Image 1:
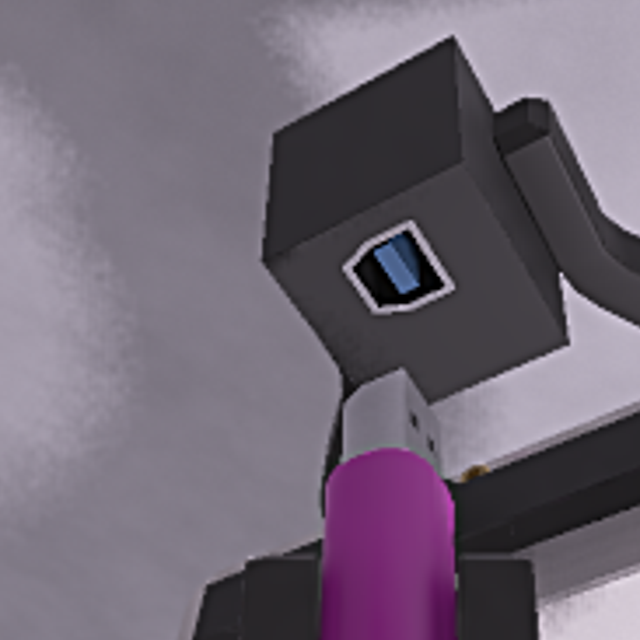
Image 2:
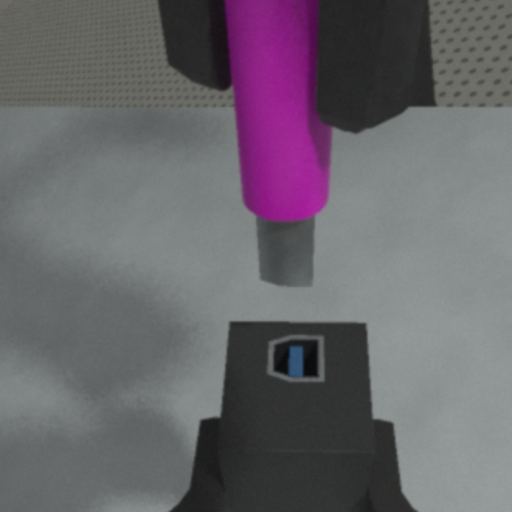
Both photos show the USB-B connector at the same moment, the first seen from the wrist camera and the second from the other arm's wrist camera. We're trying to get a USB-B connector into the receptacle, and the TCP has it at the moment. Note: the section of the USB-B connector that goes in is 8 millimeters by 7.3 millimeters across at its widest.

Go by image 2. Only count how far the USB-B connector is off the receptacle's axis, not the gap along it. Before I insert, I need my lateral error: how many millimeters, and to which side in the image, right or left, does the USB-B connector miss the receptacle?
1 mm, left
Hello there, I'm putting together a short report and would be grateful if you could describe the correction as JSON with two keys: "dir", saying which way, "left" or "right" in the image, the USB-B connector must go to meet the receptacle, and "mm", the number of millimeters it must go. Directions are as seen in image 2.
{"dir": "right", "mm": 1}
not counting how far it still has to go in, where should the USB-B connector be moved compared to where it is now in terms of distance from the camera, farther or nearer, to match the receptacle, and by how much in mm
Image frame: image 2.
farther, 1 mm
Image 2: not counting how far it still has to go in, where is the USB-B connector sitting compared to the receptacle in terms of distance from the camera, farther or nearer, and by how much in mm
nearer, 1 mm
